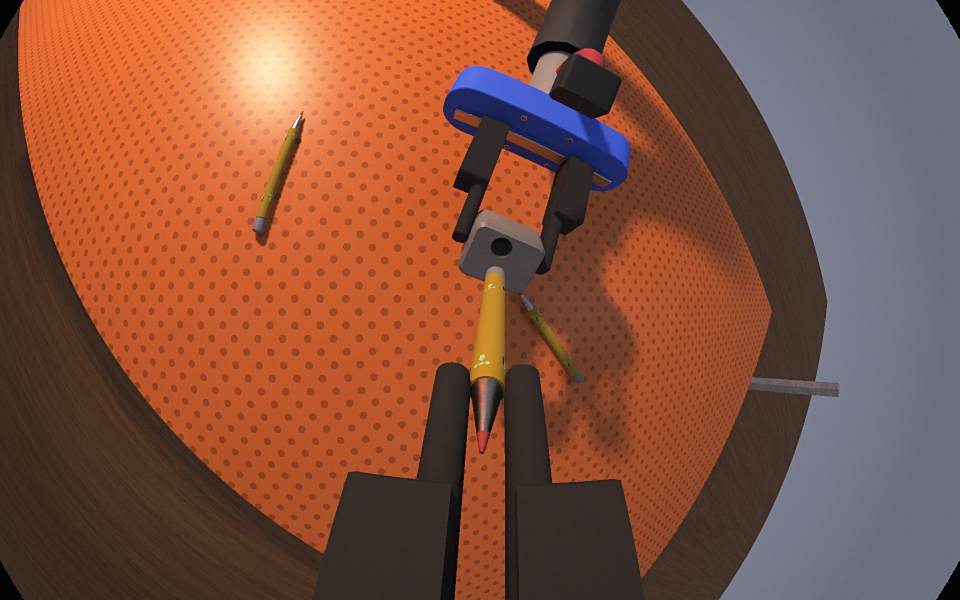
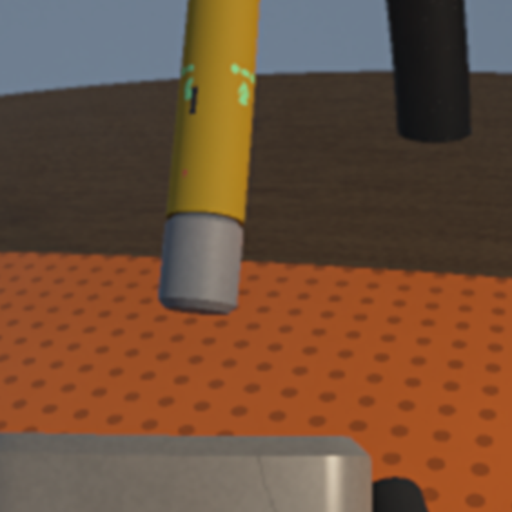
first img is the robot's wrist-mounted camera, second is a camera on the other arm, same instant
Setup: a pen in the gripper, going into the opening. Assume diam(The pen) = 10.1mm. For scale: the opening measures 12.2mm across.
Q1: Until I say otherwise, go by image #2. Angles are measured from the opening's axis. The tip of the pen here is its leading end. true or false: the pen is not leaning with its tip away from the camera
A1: false

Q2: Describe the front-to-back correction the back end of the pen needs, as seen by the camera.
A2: Leaning away from the camera

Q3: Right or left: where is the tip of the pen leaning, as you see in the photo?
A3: left

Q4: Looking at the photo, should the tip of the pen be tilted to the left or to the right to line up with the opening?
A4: To the right.

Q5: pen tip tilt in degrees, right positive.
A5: -5

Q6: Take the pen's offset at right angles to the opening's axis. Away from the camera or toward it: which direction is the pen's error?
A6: Away from the camera.
